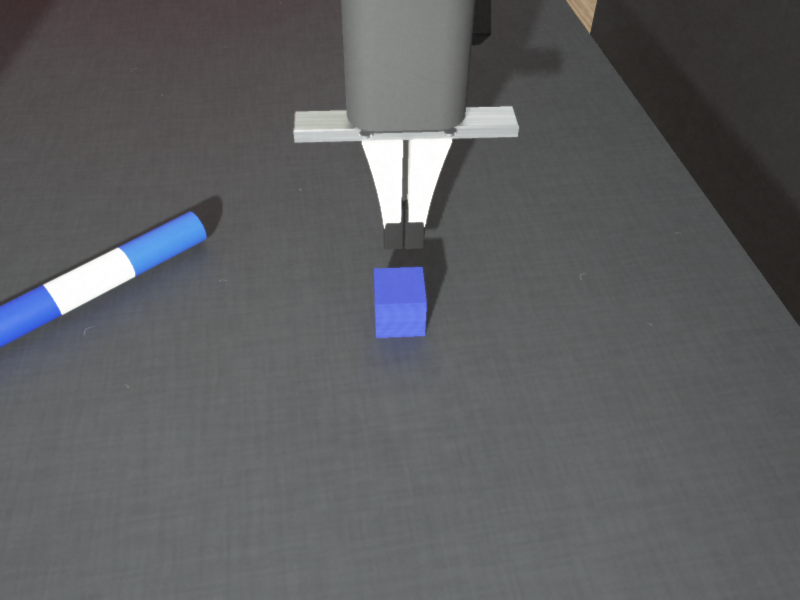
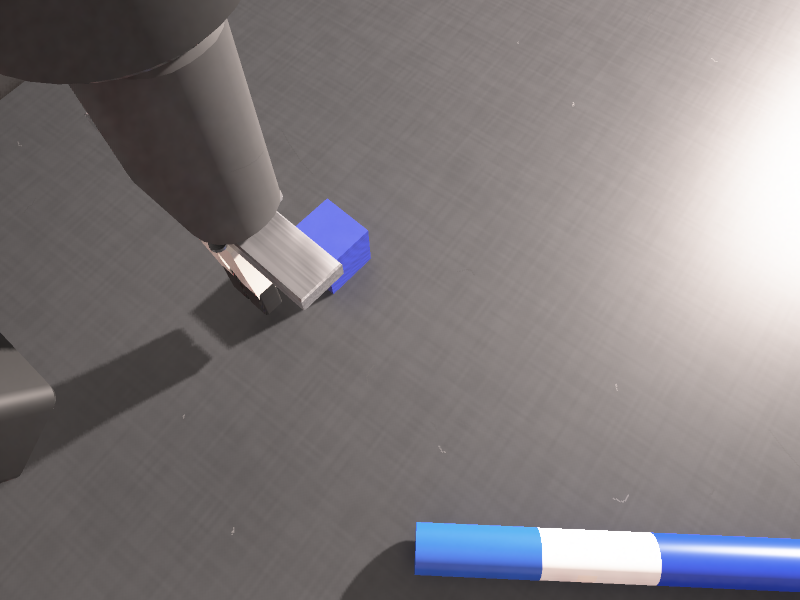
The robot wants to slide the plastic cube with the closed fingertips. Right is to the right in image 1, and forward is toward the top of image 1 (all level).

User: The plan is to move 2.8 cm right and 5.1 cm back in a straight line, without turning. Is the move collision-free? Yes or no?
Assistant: No
